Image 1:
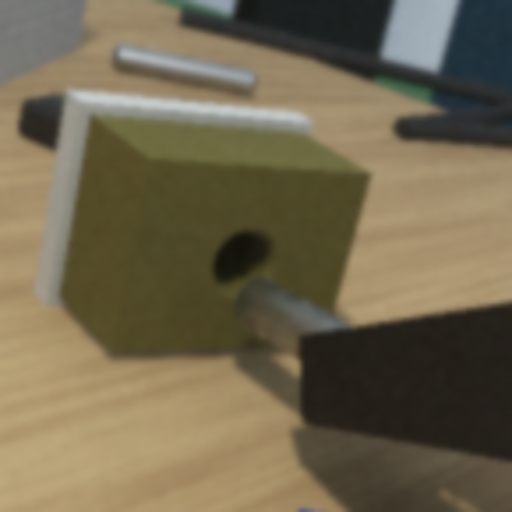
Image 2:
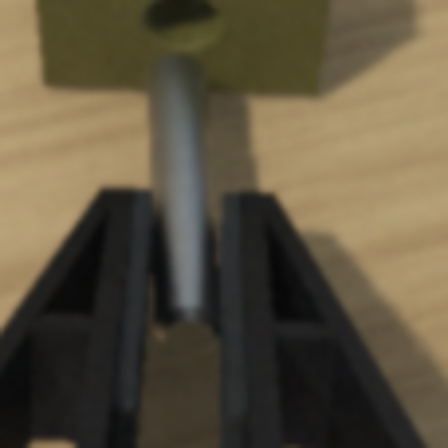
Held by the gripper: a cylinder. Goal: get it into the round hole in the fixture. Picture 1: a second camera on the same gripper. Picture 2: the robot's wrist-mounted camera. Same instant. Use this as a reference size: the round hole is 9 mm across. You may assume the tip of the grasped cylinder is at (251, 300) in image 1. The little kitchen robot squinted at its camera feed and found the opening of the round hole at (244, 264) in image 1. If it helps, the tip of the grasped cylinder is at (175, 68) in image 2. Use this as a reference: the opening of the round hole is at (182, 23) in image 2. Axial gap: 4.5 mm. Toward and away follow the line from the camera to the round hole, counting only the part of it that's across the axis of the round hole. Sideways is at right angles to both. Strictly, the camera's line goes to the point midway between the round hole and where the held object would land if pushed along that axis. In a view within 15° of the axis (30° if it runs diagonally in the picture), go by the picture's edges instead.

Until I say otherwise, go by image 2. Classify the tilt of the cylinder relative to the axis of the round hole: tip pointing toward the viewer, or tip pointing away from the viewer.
Away
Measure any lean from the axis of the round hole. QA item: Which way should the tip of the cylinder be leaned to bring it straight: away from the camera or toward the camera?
The tip should be leaned 5° toward the camera.
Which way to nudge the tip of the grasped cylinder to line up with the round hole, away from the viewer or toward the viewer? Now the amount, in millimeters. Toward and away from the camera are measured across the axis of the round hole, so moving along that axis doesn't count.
3.4 mm toward
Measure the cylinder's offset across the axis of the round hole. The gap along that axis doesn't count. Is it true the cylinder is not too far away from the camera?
No
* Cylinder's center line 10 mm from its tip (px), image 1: (294, 325)
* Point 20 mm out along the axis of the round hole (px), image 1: (321, 325)
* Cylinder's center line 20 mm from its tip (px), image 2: (182, 195)
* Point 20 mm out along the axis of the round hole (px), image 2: (176, 154)
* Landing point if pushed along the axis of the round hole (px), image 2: (177, 41)
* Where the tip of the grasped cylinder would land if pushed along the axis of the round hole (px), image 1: (235, 286)
